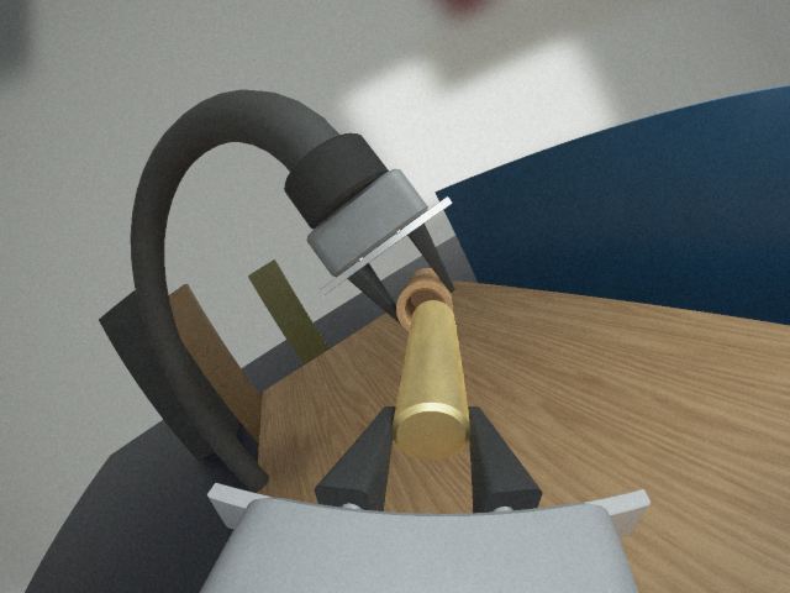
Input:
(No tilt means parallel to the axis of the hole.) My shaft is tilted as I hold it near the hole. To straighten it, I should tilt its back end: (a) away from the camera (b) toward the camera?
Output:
b
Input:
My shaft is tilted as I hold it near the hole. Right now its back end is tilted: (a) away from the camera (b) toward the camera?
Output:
a
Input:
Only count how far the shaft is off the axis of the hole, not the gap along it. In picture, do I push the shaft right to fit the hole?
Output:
No
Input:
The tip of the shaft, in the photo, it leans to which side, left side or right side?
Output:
left
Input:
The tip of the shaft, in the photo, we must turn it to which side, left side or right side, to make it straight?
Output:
right
